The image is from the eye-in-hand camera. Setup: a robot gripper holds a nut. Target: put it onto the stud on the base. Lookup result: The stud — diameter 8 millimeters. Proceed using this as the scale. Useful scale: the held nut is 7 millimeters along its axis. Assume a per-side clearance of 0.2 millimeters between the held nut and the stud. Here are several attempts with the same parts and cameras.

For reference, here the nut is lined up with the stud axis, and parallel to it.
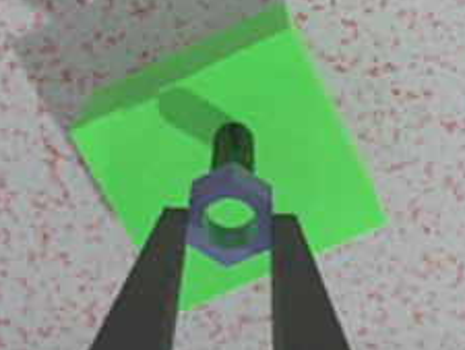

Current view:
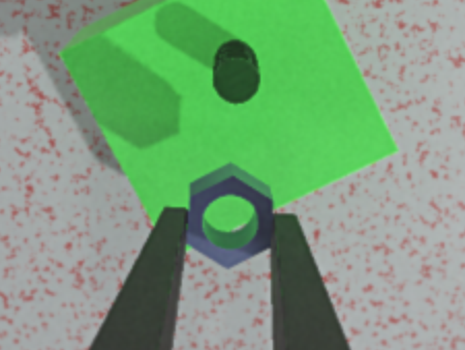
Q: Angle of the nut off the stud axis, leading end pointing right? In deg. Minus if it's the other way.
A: -2
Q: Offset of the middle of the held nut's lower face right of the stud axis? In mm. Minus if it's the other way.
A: -2.0
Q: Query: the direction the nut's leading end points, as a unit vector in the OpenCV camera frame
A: [-0.04, -0.10, 0.99]

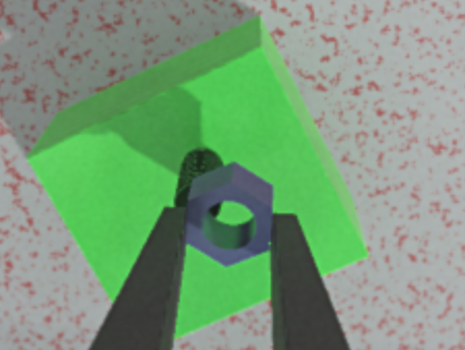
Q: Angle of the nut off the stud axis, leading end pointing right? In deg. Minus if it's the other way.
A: 3
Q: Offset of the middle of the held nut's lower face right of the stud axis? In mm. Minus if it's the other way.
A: 5.5
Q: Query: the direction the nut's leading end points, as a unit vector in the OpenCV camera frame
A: [0.08, -0.30, 0.95]

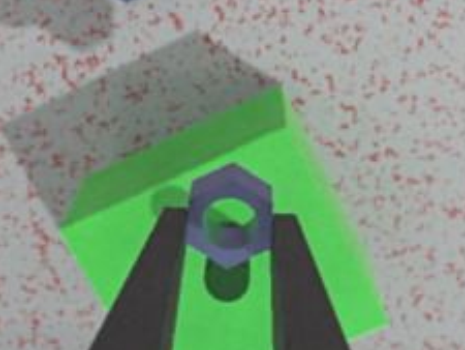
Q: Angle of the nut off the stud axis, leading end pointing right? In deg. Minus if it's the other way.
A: 0
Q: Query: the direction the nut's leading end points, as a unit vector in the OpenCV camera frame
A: [0.03, -0.21, 0.98]

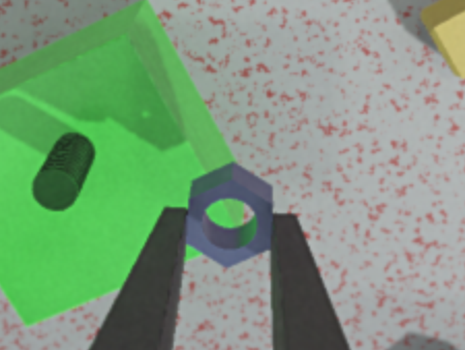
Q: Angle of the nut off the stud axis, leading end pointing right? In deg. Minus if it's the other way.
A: 0
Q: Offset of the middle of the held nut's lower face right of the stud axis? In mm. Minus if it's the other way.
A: 27.9
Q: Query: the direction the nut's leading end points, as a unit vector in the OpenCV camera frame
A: [0.03, -0.22, 0.98]

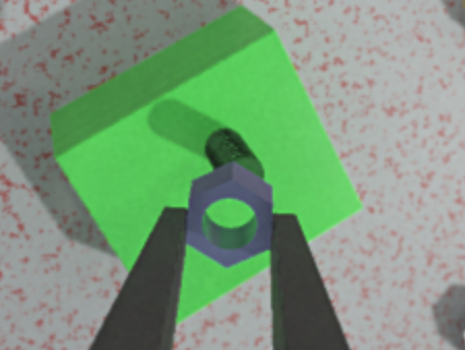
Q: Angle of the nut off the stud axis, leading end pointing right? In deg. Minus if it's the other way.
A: 17
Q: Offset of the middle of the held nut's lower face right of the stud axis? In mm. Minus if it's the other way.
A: -5.7
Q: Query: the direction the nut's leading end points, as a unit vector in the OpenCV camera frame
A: [0.03, -0.22, 0.98]

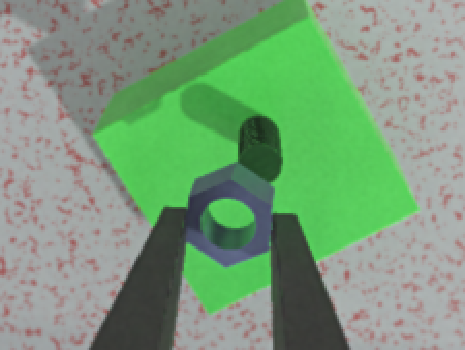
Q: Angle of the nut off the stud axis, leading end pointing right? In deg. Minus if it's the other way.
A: 6
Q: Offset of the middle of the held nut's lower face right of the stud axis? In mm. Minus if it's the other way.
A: -4.3
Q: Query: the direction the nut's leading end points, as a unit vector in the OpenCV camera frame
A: [0.13, -0.21, 0.97]

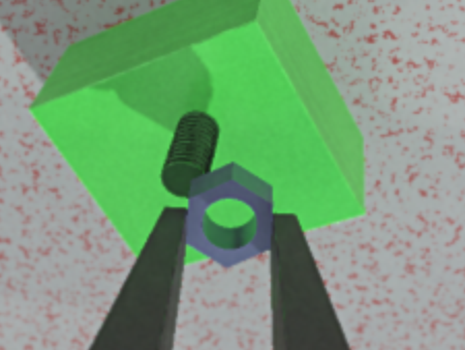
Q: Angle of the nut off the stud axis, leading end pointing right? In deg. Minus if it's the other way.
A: -3
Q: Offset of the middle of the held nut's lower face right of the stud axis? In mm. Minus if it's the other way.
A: 8.2
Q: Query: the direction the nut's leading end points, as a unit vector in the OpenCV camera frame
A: [0.03, -0.22, 0.98]
